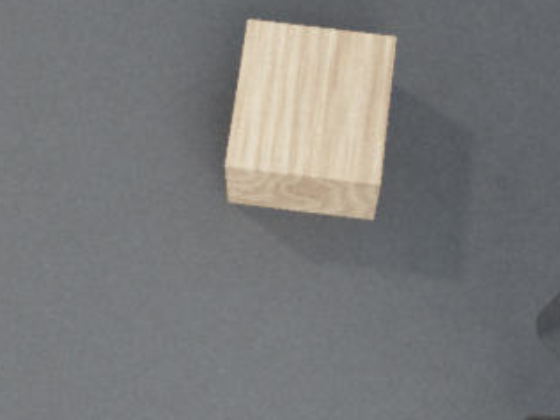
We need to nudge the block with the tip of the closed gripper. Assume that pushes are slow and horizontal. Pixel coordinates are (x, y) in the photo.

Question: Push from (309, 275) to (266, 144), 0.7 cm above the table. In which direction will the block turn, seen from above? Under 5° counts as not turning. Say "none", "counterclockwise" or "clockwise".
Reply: clockwise
